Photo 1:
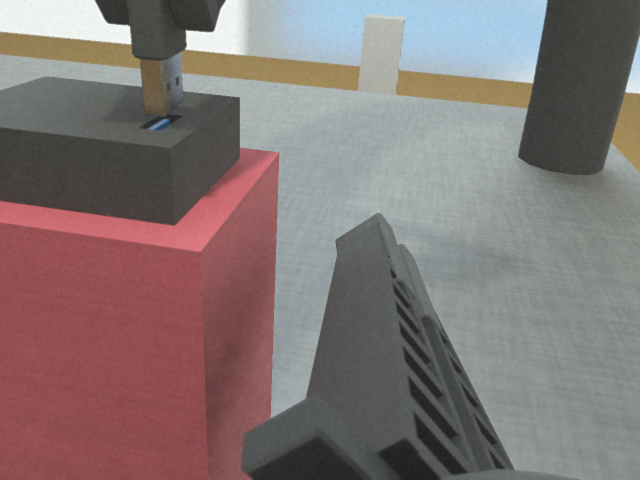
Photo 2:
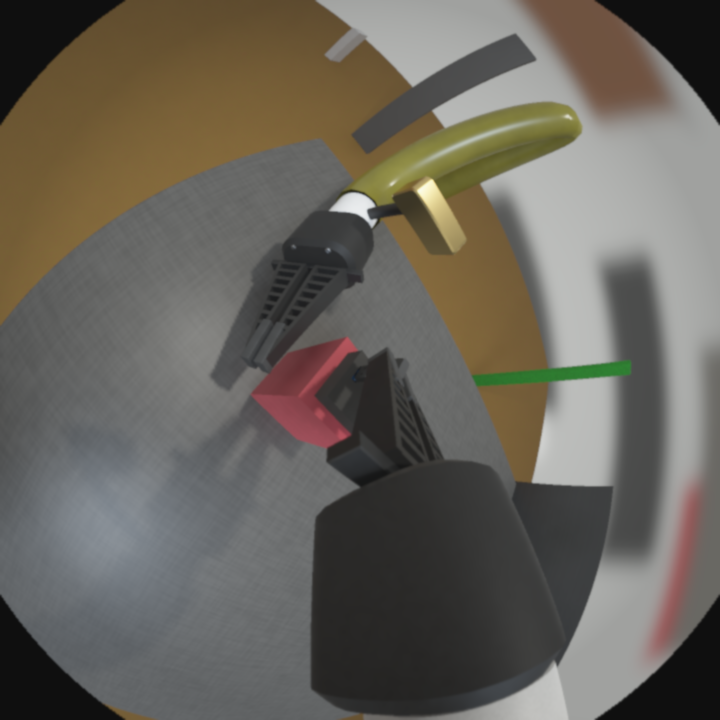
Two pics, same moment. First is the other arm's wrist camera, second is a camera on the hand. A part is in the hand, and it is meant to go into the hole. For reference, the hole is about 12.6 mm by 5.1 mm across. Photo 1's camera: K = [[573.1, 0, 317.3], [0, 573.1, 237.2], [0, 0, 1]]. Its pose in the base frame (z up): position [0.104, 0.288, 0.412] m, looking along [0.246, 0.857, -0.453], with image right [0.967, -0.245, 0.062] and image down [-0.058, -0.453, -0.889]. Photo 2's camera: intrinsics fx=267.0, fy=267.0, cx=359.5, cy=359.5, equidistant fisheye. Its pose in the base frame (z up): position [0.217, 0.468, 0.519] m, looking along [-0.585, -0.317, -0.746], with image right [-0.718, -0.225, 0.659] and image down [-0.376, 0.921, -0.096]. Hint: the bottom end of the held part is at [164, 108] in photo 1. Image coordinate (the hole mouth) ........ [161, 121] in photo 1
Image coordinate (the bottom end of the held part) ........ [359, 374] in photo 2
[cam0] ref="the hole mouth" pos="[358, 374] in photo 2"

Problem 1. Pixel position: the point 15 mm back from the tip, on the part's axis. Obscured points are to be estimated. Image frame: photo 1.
[159, 38]
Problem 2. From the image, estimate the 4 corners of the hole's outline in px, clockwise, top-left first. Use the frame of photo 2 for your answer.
[360, 365], [364, 370], [355, 383], [351, 378]
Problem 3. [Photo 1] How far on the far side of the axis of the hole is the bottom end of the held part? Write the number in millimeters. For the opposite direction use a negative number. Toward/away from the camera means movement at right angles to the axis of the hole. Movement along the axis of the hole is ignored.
0.2
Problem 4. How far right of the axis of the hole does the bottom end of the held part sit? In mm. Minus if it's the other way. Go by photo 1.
0.8
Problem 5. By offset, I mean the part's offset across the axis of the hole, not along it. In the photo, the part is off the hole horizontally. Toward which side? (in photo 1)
The right side
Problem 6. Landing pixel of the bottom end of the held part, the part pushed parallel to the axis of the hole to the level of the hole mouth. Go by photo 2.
[357, 374]
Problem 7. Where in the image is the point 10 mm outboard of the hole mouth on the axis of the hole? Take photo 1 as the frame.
[158, 75]
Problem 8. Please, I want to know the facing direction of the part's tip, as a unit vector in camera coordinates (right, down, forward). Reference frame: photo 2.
[-0.67, 0.12, 0.73]
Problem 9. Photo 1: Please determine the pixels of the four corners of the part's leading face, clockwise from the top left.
[143, 115], [165, 100], [184, 102], [164, 117]
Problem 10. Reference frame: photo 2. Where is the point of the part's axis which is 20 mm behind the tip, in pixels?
[380, 371]
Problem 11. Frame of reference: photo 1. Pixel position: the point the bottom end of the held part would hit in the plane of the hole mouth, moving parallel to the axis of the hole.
[165, 121]
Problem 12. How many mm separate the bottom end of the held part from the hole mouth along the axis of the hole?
2.8 mm
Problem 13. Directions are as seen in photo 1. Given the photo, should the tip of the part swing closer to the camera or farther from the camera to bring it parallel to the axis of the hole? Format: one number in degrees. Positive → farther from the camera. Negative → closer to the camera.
-2
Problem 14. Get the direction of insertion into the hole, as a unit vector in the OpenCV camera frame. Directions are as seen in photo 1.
[-0.06, 0.89, 0.45]
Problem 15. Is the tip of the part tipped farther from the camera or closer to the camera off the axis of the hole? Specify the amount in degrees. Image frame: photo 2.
1° closer
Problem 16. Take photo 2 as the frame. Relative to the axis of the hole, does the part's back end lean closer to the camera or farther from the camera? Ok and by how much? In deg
1° farther
